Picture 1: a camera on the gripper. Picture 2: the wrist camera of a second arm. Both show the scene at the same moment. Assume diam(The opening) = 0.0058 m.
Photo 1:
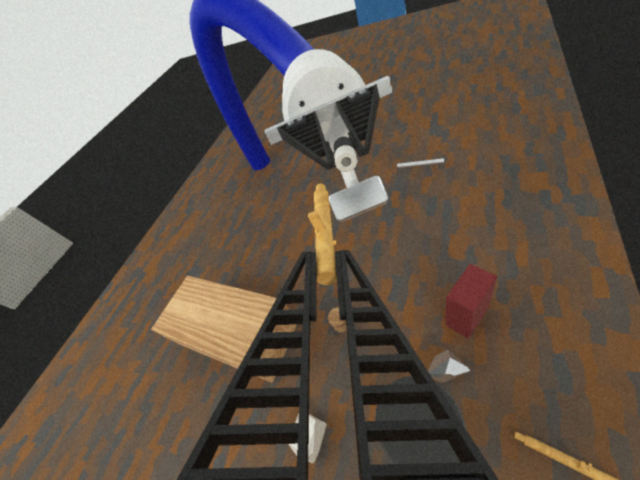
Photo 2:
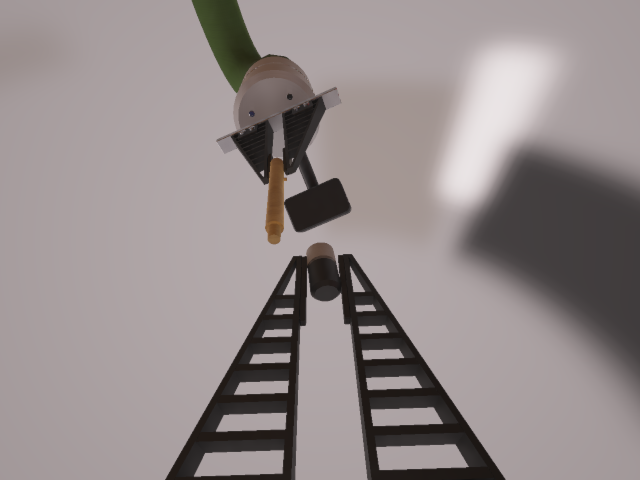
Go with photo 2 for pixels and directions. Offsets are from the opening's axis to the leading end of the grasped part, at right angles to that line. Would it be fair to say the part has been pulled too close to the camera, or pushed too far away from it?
pulled

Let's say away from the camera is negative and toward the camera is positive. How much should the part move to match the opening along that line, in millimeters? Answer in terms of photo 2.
-9.1 mm

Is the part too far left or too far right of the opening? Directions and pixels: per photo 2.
left

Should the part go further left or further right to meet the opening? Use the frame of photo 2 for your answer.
right
